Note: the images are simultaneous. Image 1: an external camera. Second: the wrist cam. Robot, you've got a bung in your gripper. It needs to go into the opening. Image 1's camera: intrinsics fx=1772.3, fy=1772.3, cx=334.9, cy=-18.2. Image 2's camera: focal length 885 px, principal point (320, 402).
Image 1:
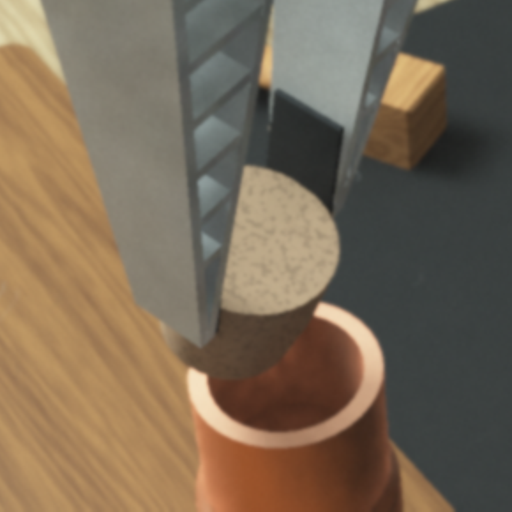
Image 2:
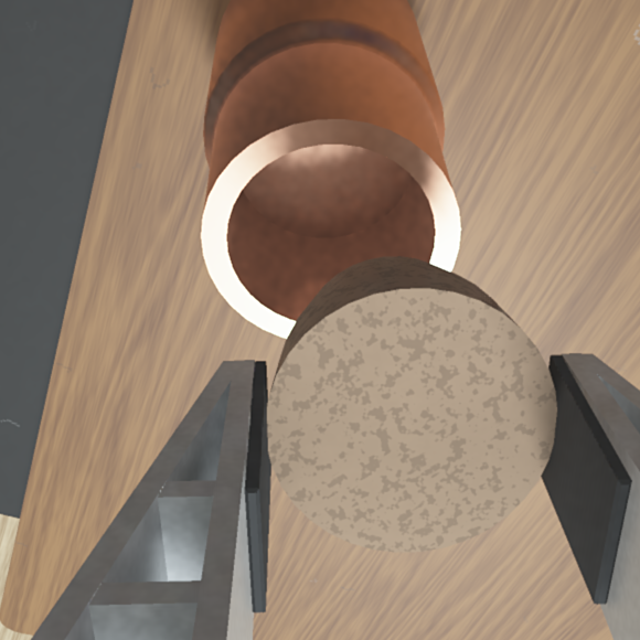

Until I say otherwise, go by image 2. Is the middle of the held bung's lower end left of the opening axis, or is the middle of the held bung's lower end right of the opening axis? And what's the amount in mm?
right, 6.6 mm
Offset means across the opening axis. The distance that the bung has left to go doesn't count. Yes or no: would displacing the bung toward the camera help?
Yes
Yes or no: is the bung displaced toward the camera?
No
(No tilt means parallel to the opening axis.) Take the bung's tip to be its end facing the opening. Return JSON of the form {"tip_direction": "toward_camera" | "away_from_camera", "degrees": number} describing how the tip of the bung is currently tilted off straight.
{"tip_direction": "away_from_camera", "degrees": 18}
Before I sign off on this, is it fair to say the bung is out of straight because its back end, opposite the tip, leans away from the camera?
No
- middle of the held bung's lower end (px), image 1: (226, 321)
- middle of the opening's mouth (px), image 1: (285, 370)
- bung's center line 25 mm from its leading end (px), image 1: (249, 239)
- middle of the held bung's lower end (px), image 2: (390, 346)
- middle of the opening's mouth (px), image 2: (331, 242)
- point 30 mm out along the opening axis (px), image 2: (340, 380)
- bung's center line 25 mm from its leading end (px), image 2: (410, 427)
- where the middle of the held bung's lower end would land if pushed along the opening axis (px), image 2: (381, 277)
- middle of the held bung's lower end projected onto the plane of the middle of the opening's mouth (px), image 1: (235, 382)
